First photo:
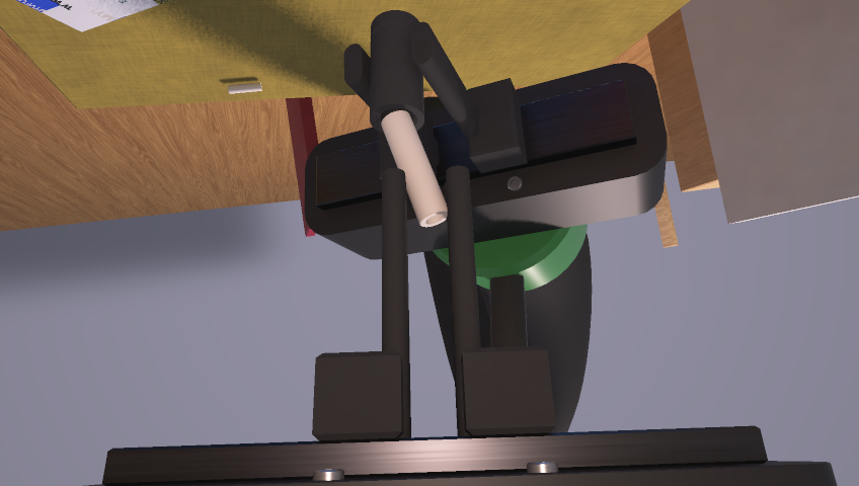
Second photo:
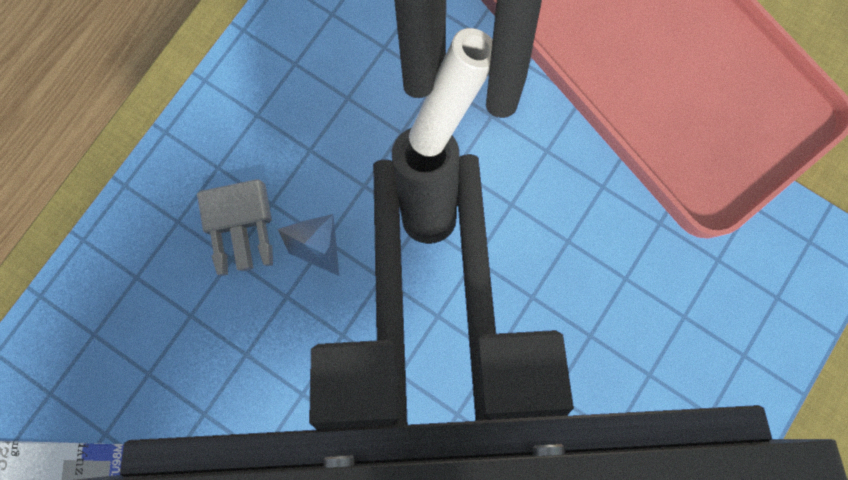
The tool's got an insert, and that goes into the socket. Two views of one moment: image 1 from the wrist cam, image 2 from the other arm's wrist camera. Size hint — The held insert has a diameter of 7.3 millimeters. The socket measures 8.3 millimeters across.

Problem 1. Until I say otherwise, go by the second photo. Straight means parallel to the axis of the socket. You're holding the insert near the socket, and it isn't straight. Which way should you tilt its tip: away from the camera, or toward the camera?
toward
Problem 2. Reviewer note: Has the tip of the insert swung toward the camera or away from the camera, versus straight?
The tip has swung 7° away from the camera.
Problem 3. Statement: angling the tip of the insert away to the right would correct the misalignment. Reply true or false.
true
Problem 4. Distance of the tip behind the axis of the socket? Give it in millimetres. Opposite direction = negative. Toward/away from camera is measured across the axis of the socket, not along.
2.1
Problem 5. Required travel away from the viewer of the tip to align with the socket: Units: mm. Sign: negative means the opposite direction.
-2.1
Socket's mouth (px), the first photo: (397, 120)
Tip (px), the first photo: (395, 120)
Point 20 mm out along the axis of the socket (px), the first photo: (398, 193)
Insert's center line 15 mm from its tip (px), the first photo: (416, 172)
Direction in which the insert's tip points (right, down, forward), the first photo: [-0.34, -0.88, 0.34]
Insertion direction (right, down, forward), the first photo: [-0.03, -0.93, 0.37]
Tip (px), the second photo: (427, 139)
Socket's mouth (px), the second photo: (425, 152)
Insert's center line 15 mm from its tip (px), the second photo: (450, 95)
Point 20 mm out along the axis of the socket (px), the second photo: (421, 81)
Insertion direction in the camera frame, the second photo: [0.04, 0.43, 0.90]
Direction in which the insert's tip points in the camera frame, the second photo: [-0.26, 0.32, 0.91]
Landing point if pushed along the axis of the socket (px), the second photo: (427, 143)
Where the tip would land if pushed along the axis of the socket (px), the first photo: (395, 115)
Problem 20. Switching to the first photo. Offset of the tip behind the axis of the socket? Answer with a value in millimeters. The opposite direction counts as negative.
-2.1
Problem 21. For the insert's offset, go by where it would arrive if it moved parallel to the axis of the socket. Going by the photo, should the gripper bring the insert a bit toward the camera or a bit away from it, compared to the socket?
A bit away from the camera, 2.1 mm.
